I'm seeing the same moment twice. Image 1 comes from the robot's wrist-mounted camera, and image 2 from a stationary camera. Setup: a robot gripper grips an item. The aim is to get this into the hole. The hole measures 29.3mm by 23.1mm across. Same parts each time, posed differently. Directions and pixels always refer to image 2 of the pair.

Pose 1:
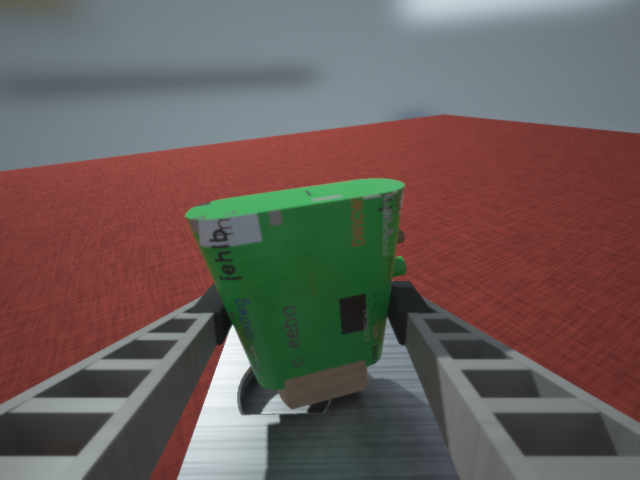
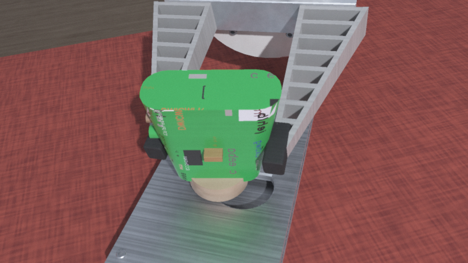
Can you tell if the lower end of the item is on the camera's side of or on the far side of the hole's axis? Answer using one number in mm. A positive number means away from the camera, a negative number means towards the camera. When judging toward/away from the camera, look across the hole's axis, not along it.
3.7
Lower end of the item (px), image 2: (219, 177)

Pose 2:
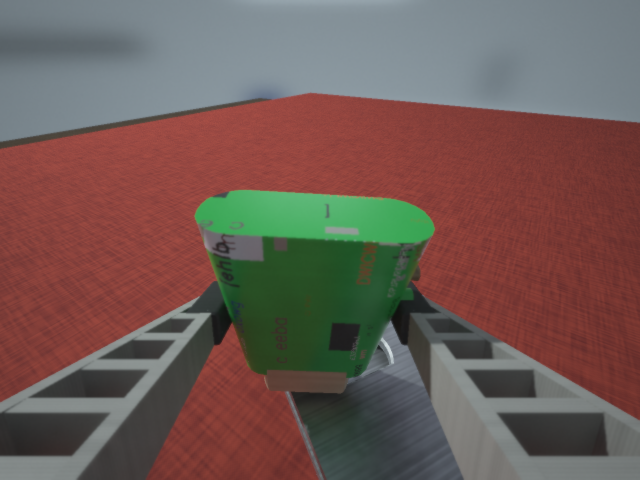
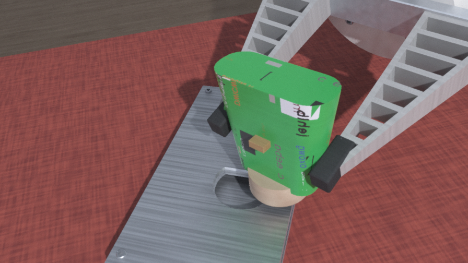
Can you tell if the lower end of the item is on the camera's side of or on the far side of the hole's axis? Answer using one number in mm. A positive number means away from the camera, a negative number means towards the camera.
-4.0
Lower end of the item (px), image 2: (280, 185)

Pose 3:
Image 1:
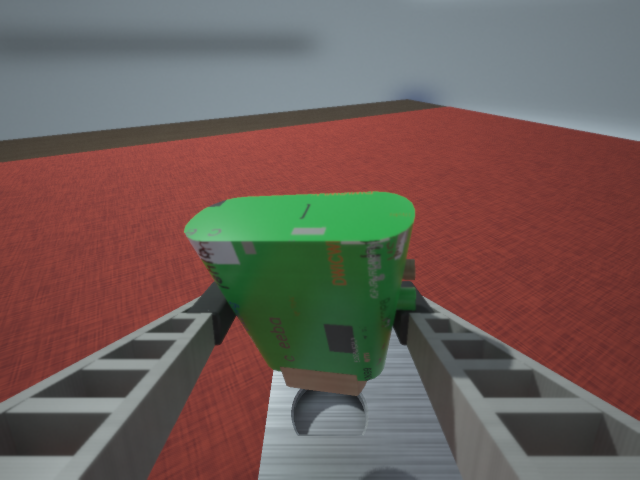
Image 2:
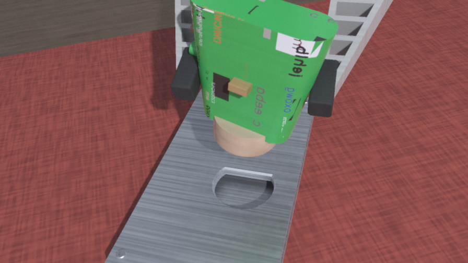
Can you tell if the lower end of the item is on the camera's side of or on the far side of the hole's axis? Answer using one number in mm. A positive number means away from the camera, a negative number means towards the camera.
1.7
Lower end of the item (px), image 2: (245, 134)
